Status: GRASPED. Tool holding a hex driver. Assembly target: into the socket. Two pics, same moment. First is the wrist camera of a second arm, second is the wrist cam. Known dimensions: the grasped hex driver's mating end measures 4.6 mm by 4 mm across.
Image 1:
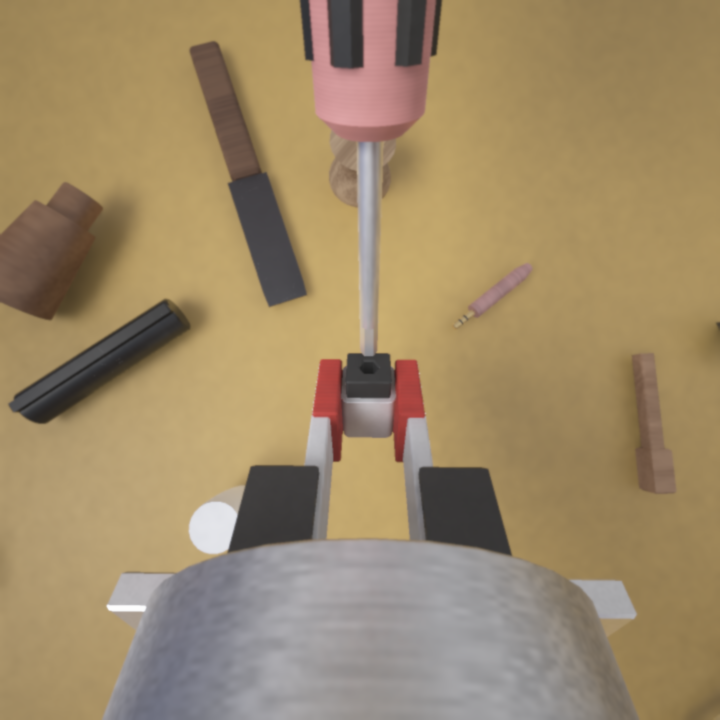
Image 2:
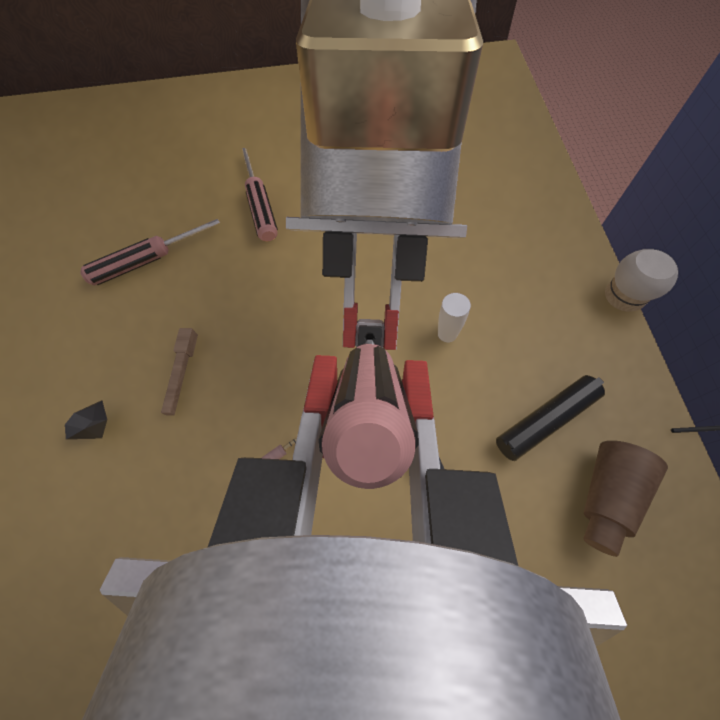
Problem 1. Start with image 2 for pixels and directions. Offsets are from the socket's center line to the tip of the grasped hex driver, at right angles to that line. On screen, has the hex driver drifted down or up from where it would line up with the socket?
Down
